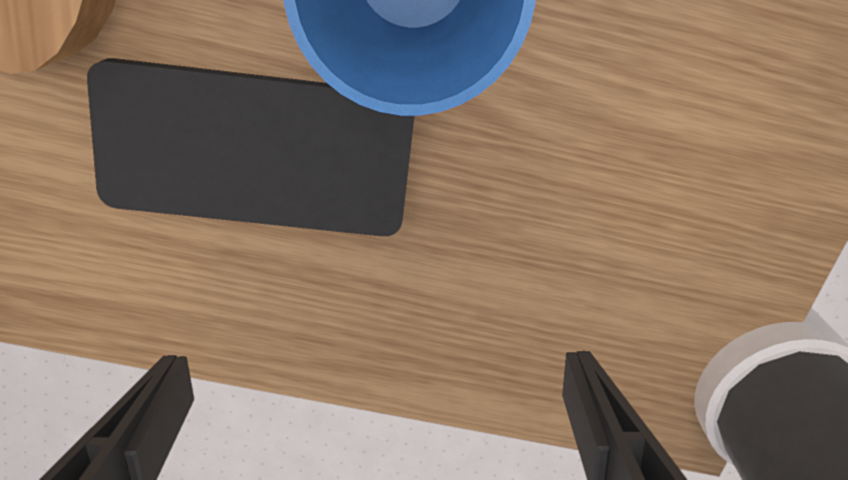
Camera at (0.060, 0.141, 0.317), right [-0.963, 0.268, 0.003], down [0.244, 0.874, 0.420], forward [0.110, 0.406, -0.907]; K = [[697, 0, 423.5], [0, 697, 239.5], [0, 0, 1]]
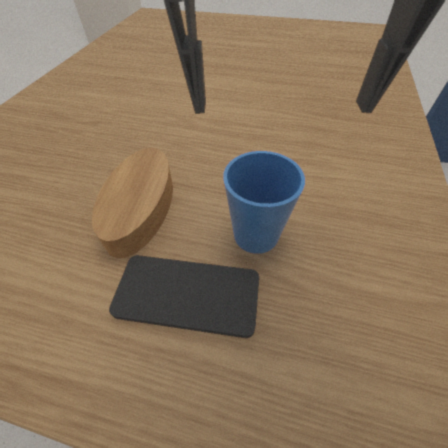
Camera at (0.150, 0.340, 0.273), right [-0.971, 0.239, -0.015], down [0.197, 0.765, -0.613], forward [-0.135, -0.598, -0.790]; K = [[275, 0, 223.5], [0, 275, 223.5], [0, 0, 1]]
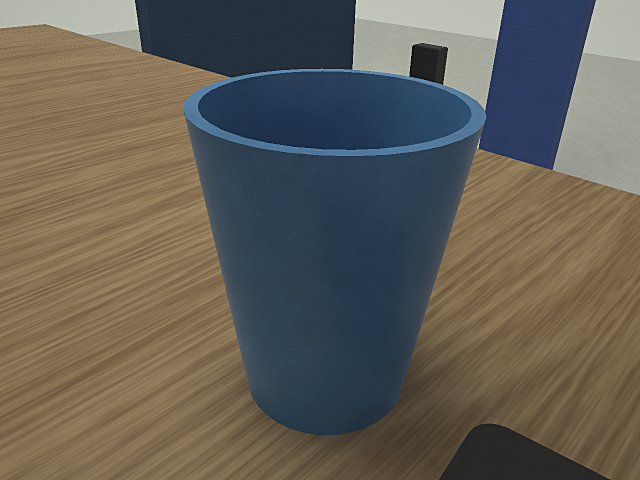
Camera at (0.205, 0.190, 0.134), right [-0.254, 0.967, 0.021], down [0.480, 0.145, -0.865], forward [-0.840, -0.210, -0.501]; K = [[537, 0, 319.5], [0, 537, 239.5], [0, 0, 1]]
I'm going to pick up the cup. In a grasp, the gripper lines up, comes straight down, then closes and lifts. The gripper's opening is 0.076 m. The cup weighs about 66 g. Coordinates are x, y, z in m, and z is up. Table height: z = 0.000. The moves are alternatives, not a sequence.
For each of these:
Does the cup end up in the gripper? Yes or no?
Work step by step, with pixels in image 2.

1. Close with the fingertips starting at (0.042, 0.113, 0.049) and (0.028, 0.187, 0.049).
Open fingertips: (269, 175) and (306, 220)
Their height above the table: 0.049 m
Way in: clear.
The fingers overlap it by 0.046 m from their tips.
They meet a corner or a slope.
That's too steep for friction to hold.
Answer: No

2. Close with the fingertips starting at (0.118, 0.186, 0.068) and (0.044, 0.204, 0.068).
Open fingertips: (220, 225) and (301, 224)
Their height above the table: 0.068 m
Way in: clear.
The fingers overlap it by 0.027 m from their tips.
They meet a corner or a slope.
That's too steep for friction to hold.
Answer: No
